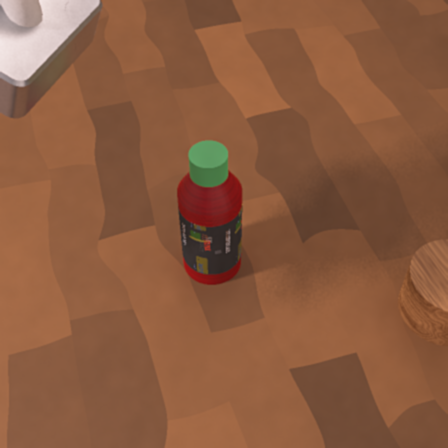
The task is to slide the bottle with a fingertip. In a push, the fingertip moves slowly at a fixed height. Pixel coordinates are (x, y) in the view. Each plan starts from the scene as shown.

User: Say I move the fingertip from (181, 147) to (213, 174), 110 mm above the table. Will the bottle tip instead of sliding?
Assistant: Yes

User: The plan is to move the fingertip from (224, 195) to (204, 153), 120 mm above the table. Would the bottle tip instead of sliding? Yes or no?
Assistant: Yes
